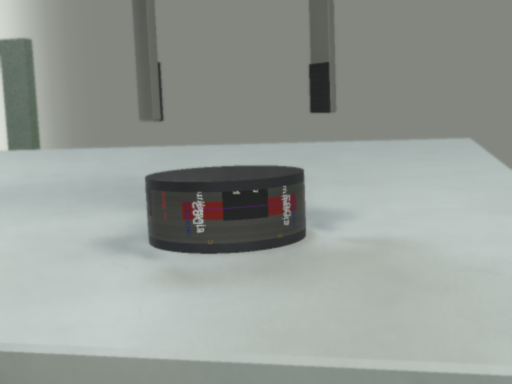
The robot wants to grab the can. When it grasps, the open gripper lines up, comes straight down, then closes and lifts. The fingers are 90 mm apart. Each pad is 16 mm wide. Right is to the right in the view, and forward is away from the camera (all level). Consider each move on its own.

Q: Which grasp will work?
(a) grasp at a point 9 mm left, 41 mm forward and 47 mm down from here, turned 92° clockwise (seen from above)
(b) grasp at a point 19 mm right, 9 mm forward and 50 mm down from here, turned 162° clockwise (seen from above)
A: (a)
